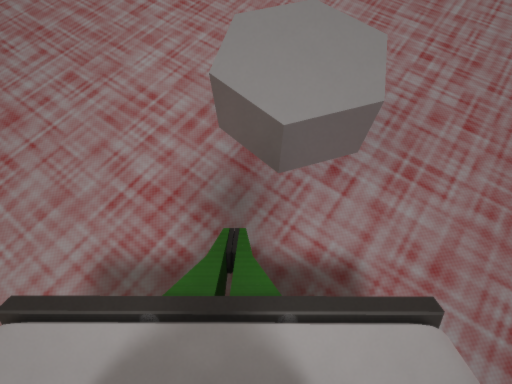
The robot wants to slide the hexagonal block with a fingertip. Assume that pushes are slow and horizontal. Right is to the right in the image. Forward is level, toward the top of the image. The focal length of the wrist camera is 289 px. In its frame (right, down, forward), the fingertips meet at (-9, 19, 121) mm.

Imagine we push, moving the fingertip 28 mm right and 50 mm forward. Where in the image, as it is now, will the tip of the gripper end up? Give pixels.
(294, 140)

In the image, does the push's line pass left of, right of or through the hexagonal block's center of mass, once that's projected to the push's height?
Right of it

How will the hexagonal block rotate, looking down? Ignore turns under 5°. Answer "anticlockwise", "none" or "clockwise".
anticlockwise

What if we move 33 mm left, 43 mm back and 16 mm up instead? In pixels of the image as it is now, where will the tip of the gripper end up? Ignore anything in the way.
(118, 356)
